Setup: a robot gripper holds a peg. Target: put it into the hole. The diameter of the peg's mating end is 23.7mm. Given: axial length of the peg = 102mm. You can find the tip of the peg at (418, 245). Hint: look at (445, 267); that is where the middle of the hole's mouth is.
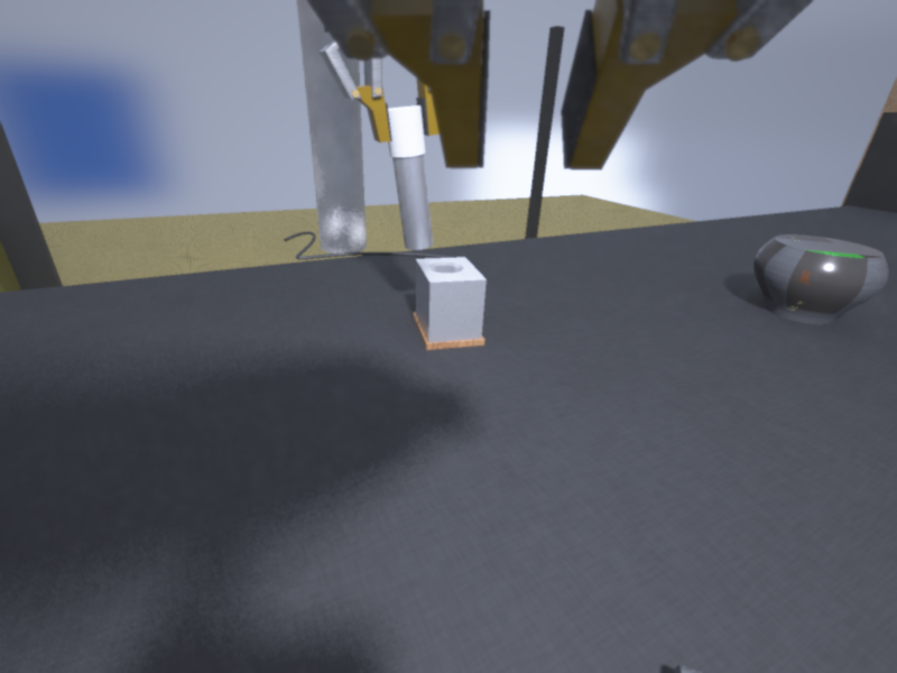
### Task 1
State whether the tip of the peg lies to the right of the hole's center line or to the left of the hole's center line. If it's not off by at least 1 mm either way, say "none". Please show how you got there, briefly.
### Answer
Tip at (418, 245), hole at (445, 267)
Gap along the axis ≈ 8.8 mm
Pushed straight in, it lands at (418, 255)
Its miss has a component of 27.2 px left
Scale that way ≈ 1.23 px/mm
Offset = 27.2 / 1.23 = 22.1 mm
Answer: left
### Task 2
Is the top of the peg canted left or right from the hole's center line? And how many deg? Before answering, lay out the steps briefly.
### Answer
Tip at (418, 245)
50 mm back along its center line: (411, 182)
If it were straight, that would be at (419, 182)
The difference has a component of 8.1 px left
At about 1.29 px/mm, that's 8.1 / 1.29 = 6.3 mm
Its top leans asin(6.3 / 50) = 7° that way, so its tip points right
Answer: left, 7 deg
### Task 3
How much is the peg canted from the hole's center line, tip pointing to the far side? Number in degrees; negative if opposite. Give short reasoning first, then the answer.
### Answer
If it were straight, the peg would be seen about 75° from end-on
It's seen about 72° from end-on
Its top leans 75 - 72 = 3° to the near side, so its tip points to the far side
Answer: +3
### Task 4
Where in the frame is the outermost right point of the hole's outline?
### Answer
(460, 267)
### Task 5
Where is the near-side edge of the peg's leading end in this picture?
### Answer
(418, 249)
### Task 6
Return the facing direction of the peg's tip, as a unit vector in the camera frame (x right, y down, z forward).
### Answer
[0.08, 0.86, 0.50]
